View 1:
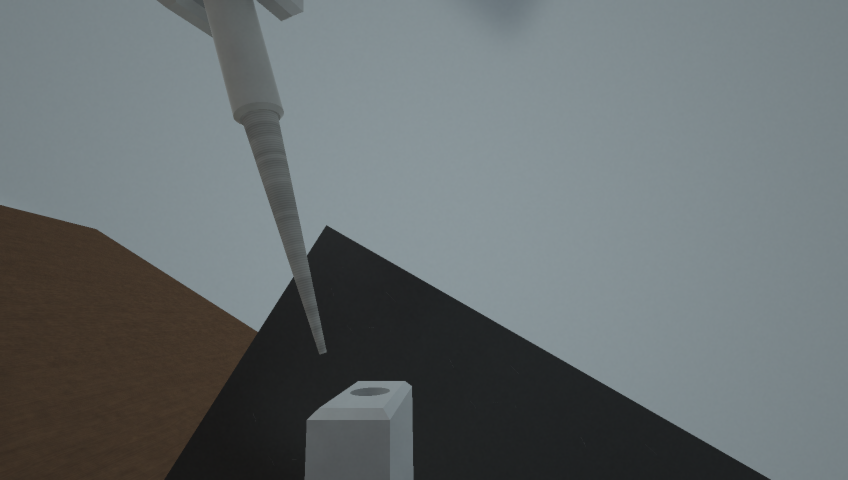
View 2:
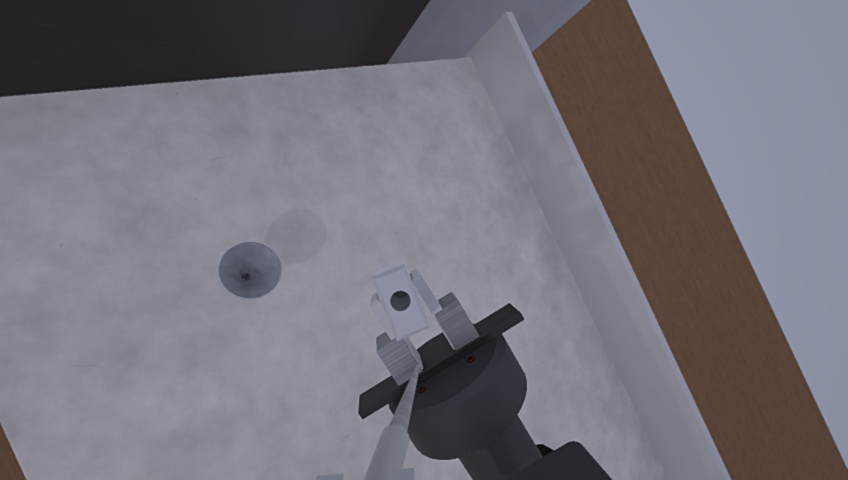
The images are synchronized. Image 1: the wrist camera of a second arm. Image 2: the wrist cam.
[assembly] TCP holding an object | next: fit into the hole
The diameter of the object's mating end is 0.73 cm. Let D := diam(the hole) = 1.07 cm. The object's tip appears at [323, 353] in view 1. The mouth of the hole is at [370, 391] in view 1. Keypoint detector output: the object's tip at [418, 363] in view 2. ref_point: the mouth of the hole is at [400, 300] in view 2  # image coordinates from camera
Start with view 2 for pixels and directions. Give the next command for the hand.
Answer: Tilt the object's rear end 12° right and 11° up in the image, pivoting on its leading end. Move the object 9 mm left and 28 mm up in the image. Then guide it straight in.
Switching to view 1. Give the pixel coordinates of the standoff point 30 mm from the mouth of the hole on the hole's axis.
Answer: [370, 280]
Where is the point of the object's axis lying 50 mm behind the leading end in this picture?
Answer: [261, 123]
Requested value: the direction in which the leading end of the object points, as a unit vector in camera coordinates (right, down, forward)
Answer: [0.29, 0.95, -0.10]
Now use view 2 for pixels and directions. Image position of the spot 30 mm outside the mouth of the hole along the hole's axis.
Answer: [400, 310]
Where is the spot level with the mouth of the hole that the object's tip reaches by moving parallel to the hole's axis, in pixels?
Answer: [417, 355]
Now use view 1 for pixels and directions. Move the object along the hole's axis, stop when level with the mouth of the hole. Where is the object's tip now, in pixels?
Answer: [321, 424]
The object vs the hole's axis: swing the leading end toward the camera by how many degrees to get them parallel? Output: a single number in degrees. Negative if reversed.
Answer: 1
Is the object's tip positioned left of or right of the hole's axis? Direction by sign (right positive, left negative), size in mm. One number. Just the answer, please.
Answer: -11
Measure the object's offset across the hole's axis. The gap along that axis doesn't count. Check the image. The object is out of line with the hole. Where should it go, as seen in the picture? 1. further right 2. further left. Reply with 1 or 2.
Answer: 1
